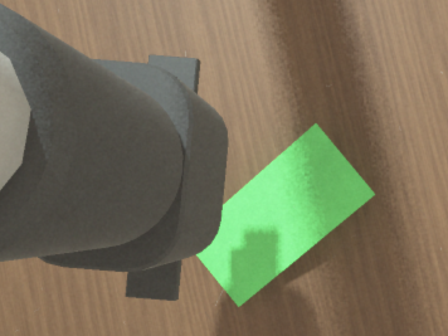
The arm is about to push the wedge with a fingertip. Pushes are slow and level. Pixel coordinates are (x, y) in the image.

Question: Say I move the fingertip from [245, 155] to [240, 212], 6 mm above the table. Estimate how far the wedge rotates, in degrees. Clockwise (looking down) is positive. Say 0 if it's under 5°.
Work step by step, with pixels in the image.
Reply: In the image, it goes mostly down.
The center of mass is at [295, 202].
The push's line passes left of the center of mass.
Pushing down, left of the center of mass, turns it counterclockwise.
Answer: -19
